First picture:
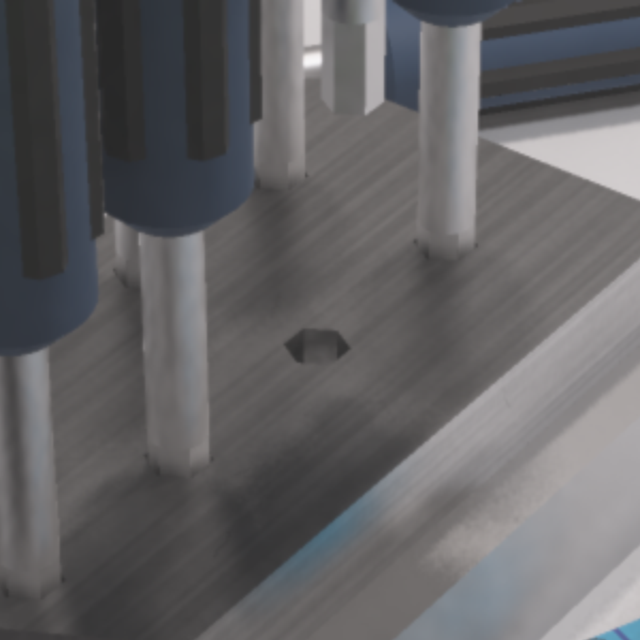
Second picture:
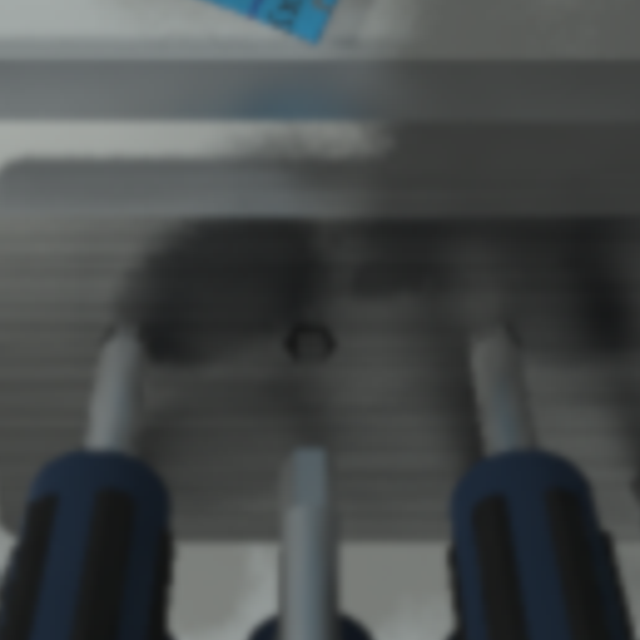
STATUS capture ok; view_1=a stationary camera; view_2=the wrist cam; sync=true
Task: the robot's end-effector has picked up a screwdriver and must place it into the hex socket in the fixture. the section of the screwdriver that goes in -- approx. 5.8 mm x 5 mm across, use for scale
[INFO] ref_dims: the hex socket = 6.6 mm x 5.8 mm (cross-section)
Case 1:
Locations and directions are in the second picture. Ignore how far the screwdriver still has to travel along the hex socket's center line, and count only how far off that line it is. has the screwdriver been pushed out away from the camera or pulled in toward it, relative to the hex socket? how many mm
pulled in toward the camera, 4 mm
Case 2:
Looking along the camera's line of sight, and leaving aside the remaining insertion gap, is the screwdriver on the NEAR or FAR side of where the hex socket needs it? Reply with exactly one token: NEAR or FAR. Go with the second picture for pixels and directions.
NEAR
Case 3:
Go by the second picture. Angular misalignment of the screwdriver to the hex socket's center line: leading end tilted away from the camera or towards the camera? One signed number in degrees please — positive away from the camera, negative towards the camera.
0
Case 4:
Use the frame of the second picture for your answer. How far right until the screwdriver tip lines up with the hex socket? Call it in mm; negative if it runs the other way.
0
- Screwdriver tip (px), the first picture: (352, 102)
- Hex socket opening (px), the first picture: (317, 346)
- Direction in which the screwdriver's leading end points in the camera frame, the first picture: [-0.02, 0.76, 0.65]
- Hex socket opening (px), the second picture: (310, 344)
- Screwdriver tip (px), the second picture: (309, 465)
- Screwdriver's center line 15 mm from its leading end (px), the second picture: (309, 560)
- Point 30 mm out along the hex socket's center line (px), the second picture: (310, 500)
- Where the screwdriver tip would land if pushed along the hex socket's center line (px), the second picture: (309, 316)
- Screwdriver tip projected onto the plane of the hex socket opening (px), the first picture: (351, 360)
